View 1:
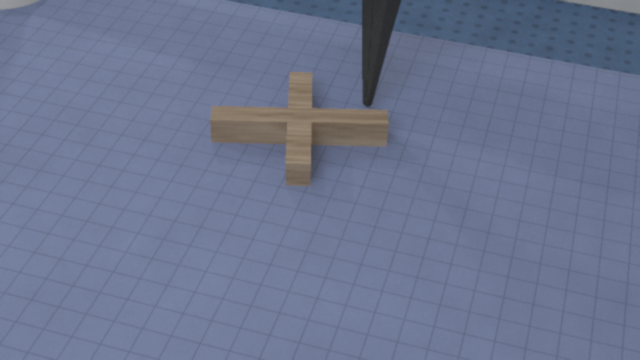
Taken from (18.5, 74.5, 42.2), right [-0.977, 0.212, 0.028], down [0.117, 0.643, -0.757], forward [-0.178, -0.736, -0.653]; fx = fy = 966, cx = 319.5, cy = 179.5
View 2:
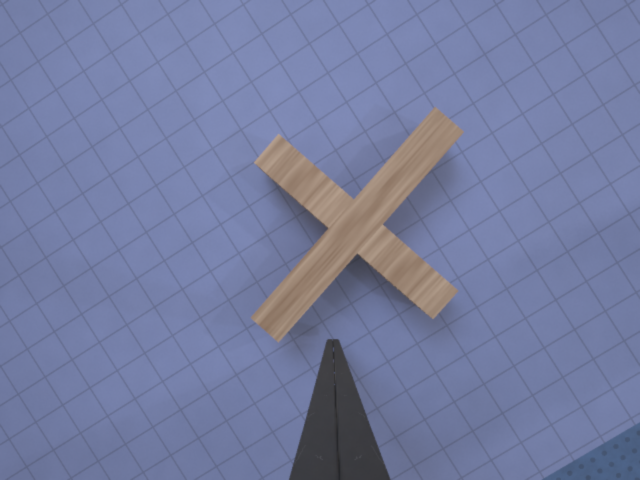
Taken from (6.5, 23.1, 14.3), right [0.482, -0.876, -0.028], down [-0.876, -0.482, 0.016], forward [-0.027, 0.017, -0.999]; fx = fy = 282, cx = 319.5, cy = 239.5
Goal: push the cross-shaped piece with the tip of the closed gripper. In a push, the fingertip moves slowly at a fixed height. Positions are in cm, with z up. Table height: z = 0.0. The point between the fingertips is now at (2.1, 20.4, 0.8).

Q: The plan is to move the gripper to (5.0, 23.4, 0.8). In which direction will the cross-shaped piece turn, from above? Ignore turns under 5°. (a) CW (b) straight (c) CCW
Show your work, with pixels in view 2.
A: The push goes from (332, 342) to (306, 259).
In view 2, it goes mostly up.
The center of mass is at (353, 226).
The push's line passes left of the center of mass.
Pushing up, left of the center of mass, turns it clockwise.
Answer: a

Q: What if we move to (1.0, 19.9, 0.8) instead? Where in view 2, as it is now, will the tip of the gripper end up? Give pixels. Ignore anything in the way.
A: (330, 366)
